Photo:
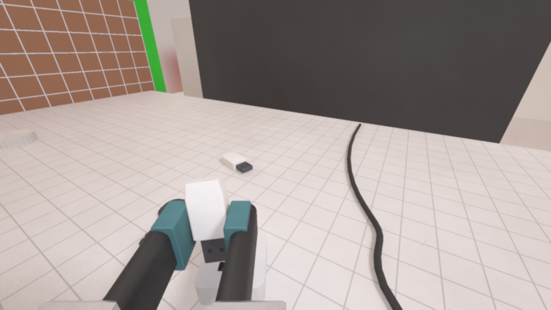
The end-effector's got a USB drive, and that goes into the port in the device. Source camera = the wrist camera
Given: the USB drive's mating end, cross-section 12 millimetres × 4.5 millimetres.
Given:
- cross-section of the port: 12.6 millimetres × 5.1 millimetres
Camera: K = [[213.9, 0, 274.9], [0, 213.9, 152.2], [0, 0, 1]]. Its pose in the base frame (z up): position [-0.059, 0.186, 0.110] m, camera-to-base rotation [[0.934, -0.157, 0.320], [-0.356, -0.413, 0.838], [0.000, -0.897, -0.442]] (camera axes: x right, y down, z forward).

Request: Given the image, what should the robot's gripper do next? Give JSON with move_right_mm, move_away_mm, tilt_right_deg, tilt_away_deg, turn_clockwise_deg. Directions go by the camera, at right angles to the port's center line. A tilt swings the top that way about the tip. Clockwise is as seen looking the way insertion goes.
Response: {"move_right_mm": 4.7, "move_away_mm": 3.0, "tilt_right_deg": 2, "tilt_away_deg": -20, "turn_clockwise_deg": 0}

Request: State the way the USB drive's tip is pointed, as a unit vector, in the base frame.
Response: [0.03, -0.34, -0.94]

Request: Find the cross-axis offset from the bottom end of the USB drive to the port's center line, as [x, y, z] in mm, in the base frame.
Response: [4.8, 2.8, 0.0]

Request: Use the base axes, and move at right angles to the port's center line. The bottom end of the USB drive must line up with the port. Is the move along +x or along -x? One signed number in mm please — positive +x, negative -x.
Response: +4.8

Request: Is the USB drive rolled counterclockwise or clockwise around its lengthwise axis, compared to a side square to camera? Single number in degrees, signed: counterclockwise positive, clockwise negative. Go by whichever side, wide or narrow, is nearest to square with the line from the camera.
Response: -22

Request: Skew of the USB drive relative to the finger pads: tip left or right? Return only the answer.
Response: Right
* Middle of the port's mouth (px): (231, 266)
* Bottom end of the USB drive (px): (219, 258)
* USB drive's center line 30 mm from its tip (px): (206, 195)
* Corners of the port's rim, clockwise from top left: (219, 261), (244, 261), (243, 271), (217, 271)
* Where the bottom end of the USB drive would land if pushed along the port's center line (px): (222, 274)
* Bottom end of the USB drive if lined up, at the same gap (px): (229, 250)
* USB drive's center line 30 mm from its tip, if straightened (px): (210, 206)
